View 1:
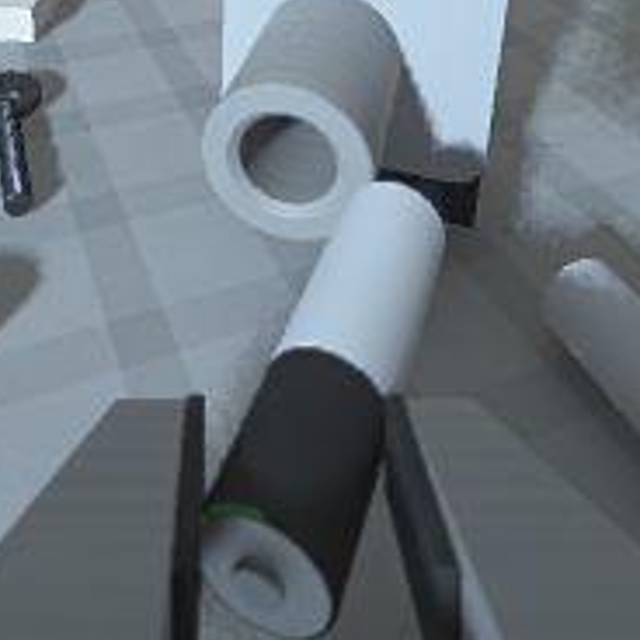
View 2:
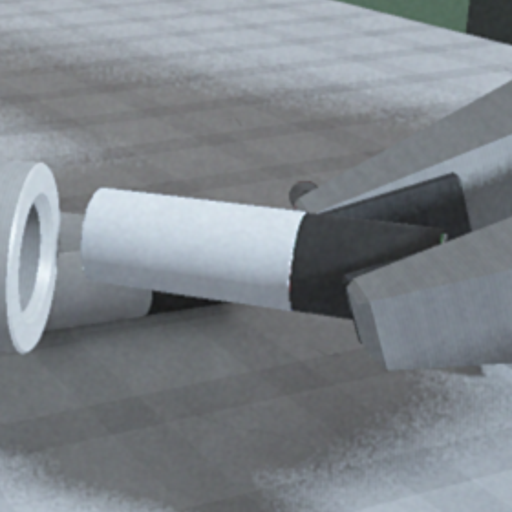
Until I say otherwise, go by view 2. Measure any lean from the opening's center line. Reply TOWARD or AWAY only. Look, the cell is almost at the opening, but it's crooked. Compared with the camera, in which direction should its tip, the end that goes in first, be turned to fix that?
TOWARD

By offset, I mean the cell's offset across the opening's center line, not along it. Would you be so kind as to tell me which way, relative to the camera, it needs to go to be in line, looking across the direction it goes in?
Toward the camera

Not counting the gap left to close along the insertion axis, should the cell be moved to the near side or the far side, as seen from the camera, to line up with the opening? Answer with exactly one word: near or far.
near

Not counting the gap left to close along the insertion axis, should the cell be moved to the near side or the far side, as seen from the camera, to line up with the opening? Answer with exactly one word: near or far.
near

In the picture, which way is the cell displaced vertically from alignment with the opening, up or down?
Up

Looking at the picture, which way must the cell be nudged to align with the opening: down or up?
Down

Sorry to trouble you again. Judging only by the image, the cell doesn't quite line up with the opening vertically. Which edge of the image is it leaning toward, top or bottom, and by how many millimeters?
Top, 4 mm

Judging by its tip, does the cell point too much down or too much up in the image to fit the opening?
up

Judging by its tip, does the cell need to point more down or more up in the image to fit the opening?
down
